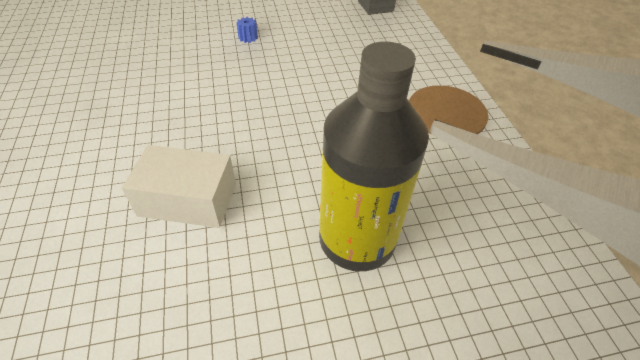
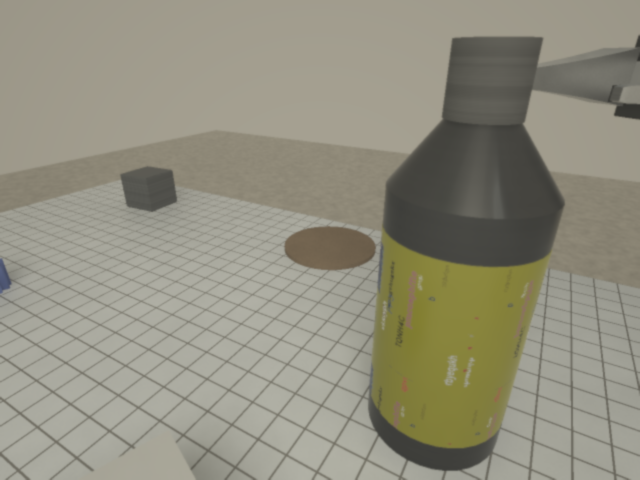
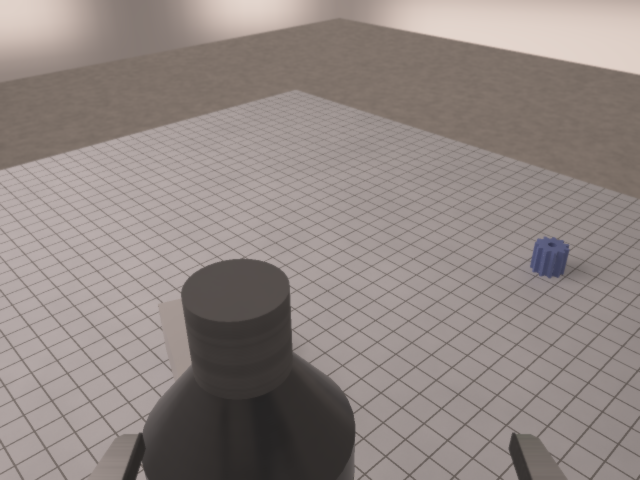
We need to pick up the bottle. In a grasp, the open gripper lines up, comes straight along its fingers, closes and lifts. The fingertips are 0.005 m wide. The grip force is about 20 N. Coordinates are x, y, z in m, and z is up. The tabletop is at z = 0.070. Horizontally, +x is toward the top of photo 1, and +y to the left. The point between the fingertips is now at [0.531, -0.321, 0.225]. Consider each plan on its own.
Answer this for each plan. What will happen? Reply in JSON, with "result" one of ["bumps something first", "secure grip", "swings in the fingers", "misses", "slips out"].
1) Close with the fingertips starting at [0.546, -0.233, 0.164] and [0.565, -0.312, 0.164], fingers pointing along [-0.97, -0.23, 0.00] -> {"result": "slips out"}
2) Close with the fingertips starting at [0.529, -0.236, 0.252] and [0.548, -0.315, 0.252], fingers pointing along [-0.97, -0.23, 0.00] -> {"result": "misses"}
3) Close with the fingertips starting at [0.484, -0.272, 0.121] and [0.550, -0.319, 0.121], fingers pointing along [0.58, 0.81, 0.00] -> {"result": "slips out"}
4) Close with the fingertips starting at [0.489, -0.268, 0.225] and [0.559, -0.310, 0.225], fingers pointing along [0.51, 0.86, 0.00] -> {"result": "slips out"}
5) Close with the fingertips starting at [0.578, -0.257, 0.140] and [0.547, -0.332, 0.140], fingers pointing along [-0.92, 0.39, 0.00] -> {"result": "misses"}
